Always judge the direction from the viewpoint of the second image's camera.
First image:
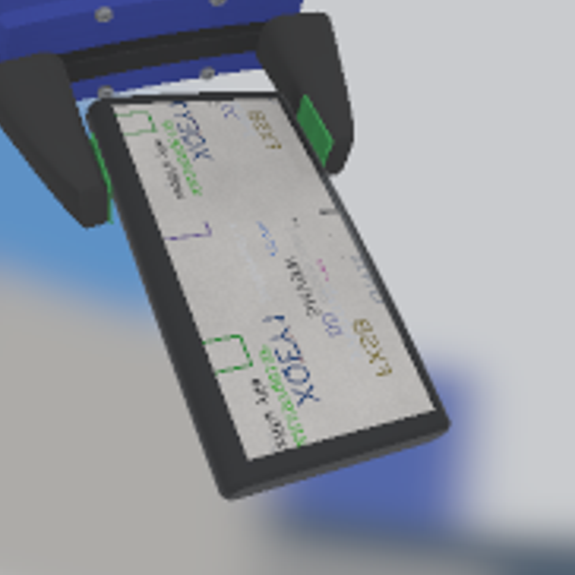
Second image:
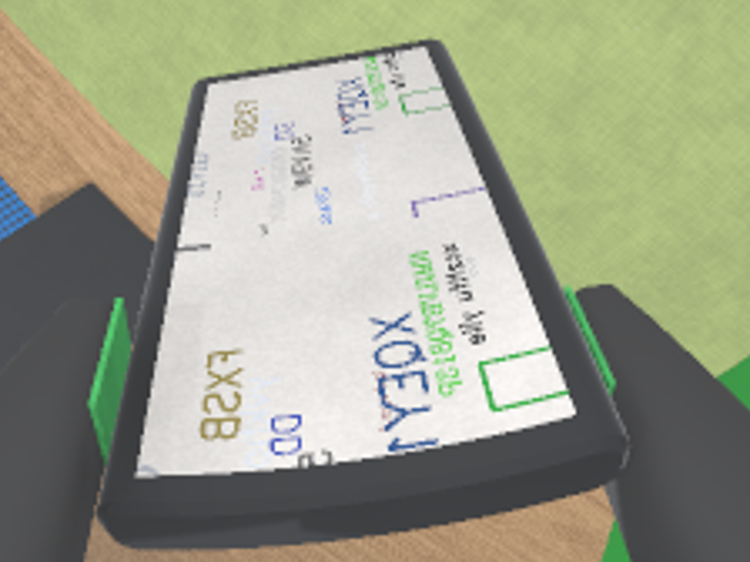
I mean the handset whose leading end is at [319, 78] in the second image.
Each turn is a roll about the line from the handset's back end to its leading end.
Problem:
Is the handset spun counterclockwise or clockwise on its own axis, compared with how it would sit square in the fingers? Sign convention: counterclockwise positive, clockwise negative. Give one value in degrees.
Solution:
11
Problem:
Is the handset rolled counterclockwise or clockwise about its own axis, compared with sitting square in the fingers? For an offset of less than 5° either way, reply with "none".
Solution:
counterclockwise
